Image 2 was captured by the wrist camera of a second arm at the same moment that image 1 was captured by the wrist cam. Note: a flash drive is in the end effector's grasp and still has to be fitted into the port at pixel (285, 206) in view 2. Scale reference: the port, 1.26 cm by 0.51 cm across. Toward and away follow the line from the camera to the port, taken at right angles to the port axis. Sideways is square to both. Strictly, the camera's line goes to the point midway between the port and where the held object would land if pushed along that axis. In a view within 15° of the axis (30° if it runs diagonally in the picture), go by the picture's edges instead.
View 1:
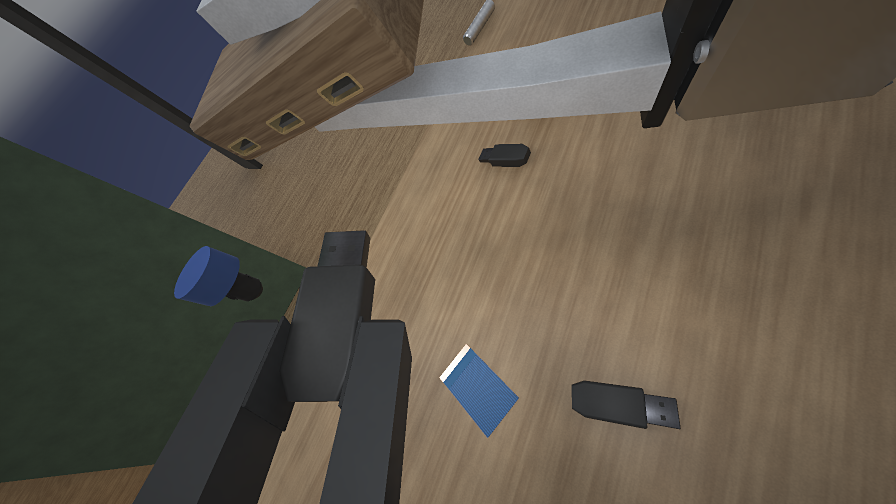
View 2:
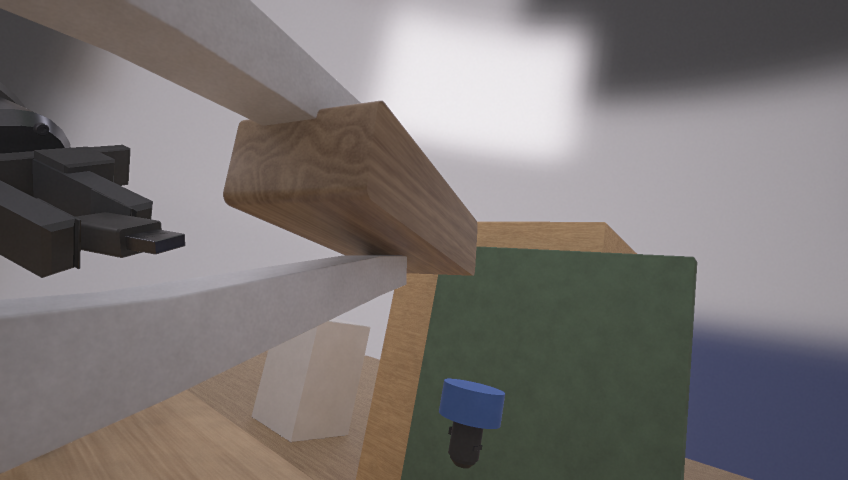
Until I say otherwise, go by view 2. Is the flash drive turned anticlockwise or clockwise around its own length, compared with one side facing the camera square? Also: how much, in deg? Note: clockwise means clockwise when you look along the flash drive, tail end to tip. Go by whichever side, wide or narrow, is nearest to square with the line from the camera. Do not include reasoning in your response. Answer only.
21° clockwise
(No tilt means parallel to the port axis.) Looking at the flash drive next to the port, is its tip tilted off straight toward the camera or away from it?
Its tip is tilted off away from the camera.
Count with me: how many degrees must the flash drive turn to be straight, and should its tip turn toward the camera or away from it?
7 degrees, toward the camera.
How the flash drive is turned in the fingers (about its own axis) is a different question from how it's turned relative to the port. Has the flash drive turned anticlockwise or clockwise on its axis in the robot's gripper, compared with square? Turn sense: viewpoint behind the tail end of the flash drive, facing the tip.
Anticlockwise
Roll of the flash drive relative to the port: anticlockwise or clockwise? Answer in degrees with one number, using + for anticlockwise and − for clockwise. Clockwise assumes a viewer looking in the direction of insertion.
-27
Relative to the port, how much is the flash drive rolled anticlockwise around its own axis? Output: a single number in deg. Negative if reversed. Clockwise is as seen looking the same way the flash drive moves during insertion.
-27
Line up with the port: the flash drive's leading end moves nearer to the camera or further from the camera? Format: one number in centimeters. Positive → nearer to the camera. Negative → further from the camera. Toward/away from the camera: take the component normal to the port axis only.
-0.45
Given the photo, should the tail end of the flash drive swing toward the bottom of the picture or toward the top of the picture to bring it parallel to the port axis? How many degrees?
8° down
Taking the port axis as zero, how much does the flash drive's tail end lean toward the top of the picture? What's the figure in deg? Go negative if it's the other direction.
+8
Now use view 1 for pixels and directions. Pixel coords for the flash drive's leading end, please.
(348, 234)
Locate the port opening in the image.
(340, 90)
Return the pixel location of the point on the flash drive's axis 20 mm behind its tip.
(336, 301)
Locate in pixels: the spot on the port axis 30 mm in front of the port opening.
(319, 175)
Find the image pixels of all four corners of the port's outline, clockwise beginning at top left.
(319, 92), (347, 75), (360, 88), (333, 103)
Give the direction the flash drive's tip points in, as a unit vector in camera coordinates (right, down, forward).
[-0.01, -0.88, 0.47]
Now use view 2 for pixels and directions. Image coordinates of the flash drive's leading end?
(170, 243)
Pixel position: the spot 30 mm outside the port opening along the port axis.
(210, 208)
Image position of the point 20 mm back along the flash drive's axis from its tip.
(123, 235)
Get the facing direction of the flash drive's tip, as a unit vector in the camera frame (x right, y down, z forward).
[0.96, 0.13, -0.26]
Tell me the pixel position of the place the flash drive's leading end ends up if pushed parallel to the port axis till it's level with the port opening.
(275, 244)
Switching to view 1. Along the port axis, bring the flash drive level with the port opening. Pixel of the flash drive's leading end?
(370, 115)
